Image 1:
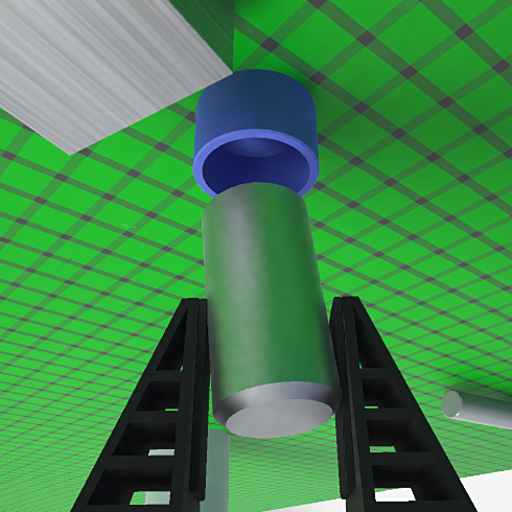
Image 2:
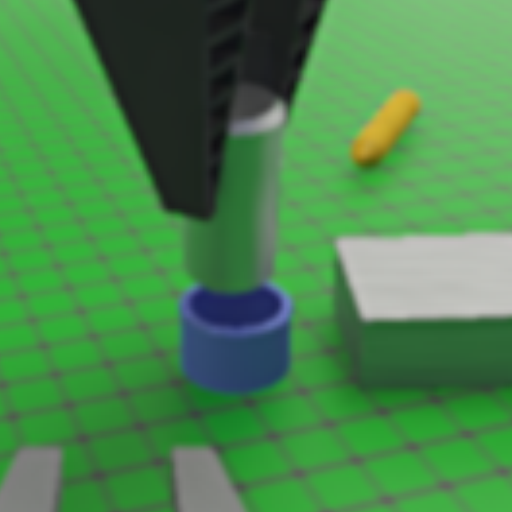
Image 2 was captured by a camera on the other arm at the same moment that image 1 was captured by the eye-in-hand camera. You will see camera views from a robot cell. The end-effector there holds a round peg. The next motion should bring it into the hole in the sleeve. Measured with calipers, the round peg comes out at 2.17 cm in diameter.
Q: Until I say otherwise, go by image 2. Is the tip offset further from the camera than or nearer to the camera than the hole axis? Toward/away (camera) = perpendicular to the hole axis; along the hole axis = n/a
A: further

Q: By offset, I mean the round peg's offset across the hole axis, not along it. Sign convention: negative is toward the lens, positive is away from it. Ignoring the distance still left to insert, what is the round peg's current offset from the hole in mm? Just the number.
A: 1

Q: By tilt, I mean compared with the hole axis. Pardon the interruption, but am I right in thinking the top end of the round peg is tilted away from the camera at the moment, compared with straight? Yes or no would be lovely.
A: No

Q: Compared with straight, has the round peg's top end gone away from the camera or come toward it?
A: Toward
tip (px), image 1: (253,211)
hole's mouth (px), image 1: (256,173)
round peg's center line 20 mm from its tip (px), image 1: (264,293)
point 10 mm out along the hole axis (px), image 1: (256,213)
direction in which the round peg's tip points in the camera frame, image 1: [-0.11, -0.82, 0.56]
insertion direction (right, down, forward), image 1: [-0.01, -0.87, 0.49]
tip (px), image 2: (228,270)
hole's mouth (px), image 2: (235,303)
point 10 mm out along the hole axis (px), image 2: (235,266)
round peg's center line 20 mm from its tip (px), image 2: (231,198)
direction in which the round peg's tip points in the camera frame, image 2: [0.03, 0.83, 0.55]
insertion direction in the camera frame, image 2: [0.04, 0.90, 0.44]
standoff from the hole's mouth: 8 mm
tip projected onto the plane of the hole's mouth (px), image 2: (228,300)
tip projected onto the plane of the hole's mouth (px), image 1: (254,179)

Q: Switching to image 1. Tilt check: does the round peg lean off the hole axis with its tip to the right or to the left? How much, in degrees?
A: left, 6 degrees
